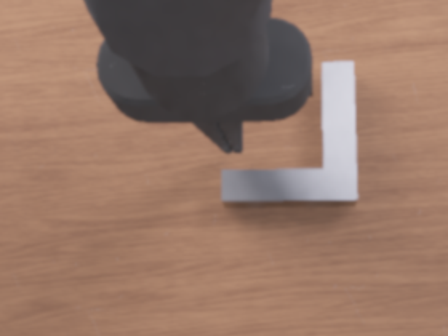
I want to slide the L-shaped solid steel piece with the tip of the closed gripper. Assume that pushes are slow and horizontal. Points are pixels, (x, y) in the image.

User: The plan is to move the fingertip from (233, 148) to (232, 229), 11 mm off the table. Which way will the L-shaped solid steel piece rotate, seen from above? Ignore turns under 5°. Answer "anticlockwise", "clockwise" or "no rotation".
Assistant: anticlockwise
